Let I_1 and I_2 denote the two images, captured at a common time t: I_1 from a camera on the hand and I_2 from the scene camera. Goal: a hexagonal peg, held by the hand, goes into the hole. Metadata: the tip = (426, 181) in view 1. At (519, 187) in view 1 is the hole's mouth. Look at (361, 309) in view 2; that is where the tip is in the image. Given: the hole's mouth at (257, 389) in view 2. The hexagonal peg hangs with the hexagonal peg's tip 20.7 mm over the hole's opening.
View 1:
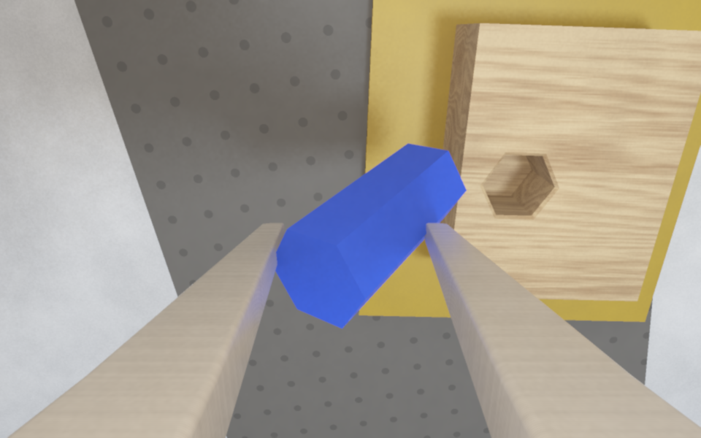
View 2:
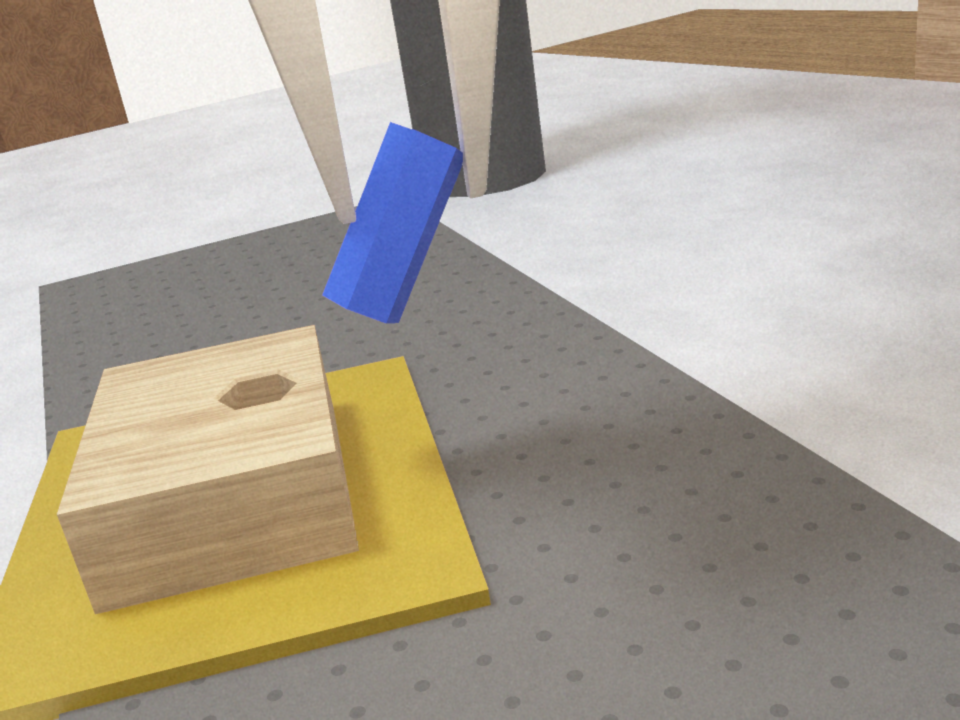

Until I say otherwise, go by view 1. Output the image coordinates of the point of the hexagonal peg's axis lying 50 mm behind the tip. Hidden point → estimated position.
(320, 275)
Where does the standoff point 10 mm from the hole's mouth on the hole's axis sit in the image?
(530, 197)
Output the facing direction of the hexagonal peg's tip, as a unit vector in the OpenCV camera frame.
[0.55, -0.44, 0.71]
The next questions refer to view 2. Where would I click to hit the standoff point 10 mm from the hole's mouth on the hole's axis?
(249, 358)
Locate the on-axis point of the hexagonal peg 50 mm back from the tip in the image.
(426, 144)
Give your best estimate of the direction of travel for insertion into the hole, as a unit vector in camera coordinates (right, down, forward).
[0.14, 0.90, 0.42]
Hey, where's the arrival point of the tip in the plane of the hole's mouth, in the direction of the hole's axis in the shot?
(374, 373)
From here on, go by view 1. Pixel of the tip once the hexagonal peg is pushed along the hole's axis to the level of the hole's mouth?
(416, 162)
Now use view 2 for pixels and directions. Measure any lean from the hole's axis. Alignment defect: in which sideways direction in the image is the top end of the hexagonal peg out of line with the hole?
Right
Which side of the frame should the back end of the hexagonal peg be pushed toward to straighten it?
Left
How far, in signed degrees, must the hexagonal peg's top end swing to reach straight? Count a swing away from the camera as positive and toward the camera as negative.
-10°
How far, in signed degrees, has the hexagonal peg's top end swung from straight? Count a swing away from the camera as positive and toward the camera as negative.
+10°
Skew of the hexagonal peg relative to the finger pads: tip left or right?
left
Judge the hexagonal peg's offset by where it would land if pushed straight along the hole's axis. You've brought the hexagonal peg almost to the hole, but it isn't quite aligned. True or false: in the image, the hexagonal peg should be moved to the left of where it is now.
True
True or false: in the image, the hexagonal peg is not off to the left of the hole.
True
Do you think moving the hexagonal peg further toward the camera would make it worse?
Yes
